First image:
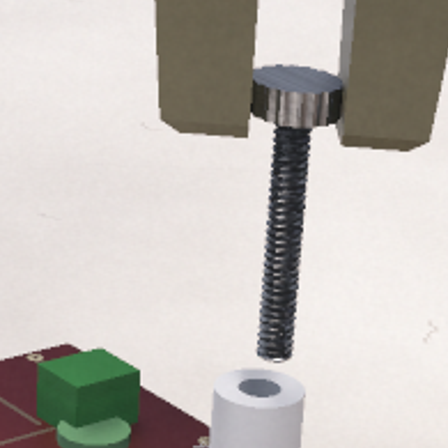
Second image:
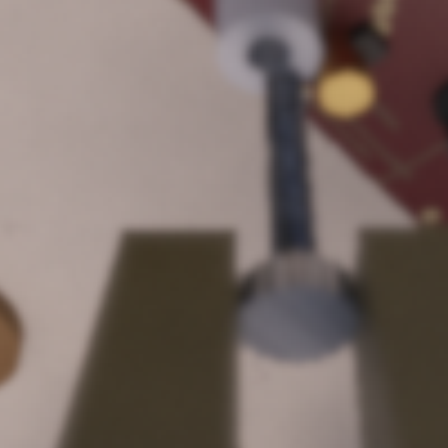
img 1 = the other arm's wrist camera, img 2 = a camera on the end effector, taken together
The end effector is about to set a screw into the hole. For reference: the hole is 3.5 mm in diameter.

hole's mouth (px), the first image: (259, 387)
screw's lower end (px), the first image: (274, 355)
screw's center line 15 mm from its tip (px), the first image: (288, 178)
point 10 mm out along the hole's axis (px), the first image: (268, 273)
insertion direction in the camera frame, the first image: [-0.13, 0.88, 0.45]
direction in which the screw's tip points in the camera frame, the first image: [-0.13, 0.88, 0.45]
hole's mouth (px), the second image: (268, 54)
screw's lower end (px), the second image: (283, 79)
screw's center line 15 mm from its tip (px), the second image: (292, 230)
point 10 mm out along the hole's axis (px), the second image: (273, 146)
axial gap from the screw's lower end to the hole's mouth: 2.9 mm
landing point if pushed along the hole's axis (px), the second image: (282, 54)
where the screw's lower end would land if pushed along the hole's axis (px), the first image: (271, 388)

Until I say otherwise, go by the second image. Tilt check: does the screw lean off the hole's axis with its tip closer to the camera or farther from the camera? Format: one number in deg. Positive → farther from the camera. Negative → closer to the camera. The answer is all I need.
0

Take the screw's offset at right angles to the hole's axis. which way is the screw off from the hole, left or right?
right

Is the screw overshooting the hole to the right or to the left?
right
